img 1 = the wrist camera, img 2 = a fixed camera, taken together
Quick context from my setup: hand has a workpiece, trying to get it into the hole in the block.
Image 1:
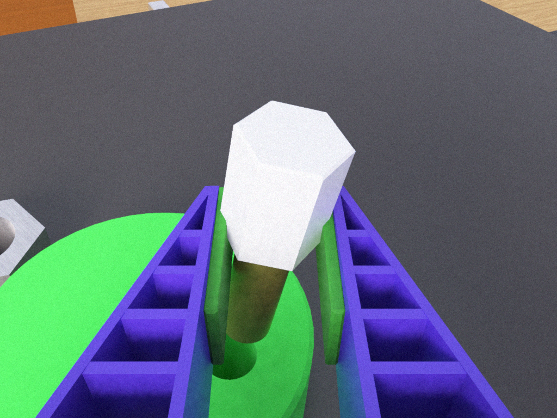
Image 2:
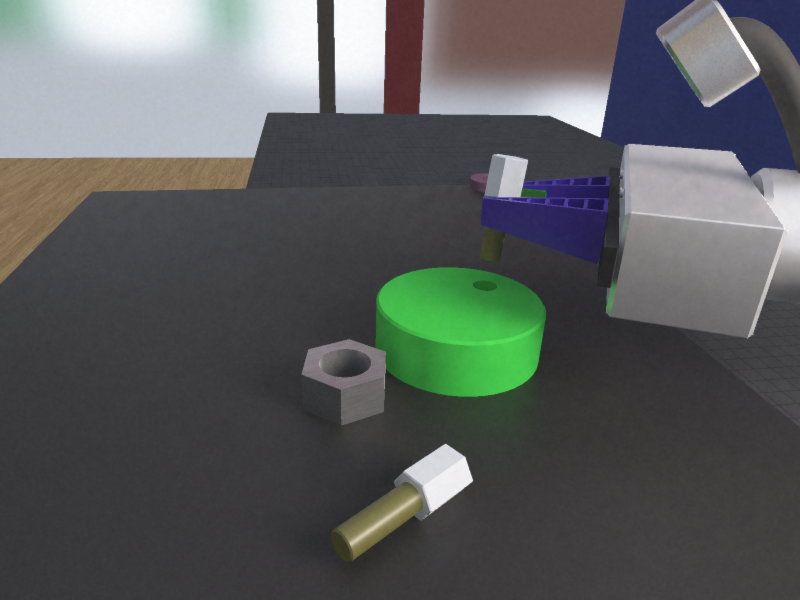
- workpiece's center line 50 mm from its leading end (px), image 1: (285, 172)
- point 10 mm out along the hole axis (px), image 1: (229, 333)
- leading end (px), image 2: (489, 259)
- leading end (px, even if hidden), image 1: (245, 322)
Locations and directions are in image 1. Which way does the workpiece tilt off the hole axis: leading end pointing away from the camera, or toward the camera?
away
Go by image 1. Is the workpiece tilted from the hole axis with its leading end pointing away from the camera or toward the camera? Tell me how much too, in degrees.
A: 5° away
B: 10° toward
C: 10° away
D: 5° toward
A
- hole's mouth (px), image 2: (484, 285)
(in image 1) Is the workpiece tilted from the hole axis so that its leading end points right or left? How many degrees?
left, 8°
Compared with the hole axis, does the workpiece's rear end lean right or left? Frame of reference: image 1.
right
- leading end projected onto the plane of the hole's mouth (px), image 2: (486, 282)
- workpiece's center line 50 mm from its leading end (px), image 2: (507, 172)
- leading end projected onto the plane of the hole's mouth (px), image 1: (245, 356)
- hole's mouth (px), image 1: (230, 355)
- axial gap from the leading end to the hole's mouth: 14.9 mm
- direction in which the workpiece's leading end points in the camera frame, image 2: [-0.15, 0.93, 0.34]
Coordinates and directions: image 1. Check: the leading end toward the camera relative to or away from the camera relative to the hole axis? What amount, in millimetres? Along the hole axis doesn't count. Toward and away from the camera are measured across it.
toward, 0.5 mm
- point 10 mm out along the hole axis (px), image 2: (486, 269)
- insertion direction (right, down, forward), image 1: [-0.04, 0.74, 0.67]
